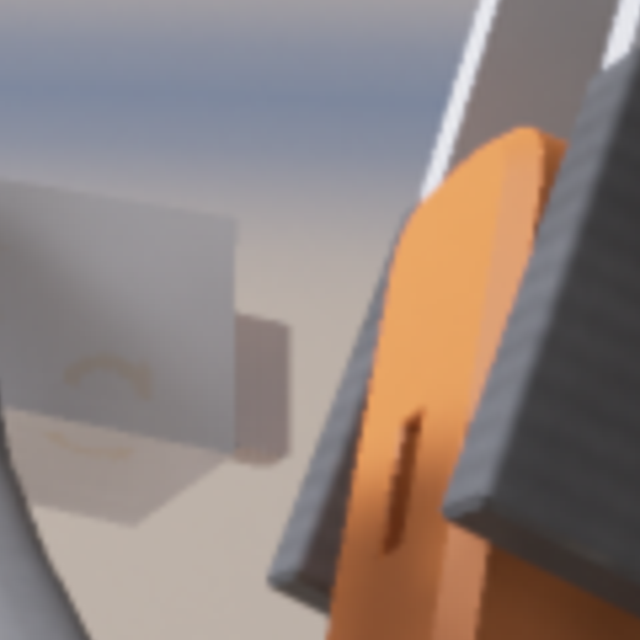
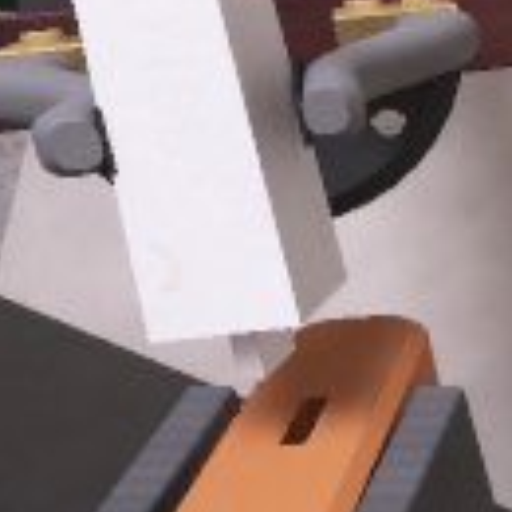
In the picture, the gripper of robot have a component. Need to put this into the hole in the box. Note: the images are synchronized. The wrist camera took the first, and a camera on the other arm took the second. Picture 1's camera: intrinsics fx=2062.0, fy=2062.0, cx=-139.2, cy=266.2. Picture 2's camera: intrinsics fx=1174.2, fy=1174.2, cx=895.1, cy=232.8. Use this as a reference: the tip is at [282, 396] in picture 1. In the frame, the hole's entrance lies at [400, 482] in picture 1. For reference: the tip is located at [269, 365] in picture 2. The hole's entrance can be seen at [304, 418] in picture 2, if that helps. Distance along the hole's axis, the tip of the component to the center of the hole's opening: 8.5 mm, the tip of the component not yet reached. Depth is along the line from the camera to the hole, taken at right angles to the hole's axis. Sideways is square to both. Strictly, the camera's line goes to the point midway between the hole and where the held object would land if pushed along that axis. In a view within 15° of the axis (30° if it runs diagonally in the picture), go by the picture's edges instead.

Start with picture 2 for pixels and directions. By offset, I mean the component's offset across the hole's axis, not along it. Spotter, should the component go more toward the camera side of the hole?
No
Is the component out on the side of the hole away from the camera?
No
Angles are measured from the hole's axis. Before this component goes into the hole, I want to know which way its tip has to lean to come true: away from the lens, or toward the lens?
Away from the lens
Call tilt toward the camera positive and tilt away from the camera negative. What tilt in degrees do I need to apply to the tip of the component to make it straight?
-11°
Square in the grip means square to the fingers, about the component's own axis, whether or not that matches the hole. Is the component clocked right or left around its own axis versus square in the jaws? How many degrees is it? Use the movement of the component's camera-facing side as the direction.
Left, 18°
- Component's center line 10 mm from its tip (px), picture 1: [123, 365]
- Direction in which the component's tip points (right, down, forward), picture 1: [0.96, 0.19, 0.21]
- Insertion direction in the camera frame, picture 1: [0.93, 0.34, 0.09]
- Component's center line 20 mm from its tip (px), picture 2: [222, 178]
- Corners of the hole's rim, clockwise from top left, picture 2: [304, 396], [330, 394], [304, 442], [277, 444]
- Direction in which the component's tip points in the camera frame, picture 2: [0.07, 0.95, 0.29]
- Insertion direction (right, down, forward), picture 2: [0.02, 0.89, 0.46]
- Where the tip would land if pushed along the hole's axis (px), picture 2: [289, 431]
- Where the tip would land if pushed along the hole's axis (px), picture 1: [412, 444]
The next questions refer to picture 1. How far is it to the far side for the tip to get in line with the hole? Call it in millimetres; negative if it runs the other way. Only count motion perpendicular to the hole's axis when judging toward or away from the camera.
-0.3
